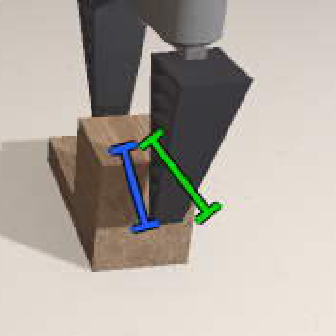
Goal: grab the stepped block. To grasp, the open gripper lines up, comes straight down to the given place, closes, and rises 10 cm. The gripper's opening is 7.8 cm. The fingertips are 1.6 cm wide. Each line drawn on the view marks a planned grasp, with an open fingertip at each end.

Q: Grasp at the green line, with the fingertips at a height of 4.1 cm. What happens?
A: It's held firmly, and lifts cleanly.
